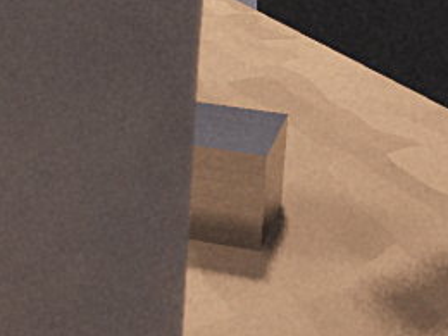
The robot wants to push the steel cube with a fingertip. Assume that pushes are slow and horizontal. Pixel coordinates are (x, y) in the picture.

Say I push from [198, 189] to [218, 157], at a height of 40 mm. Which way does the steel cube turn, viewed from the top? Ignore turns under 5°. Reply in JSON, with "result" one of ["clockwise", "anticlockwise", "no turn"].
{"result": "no turn"}
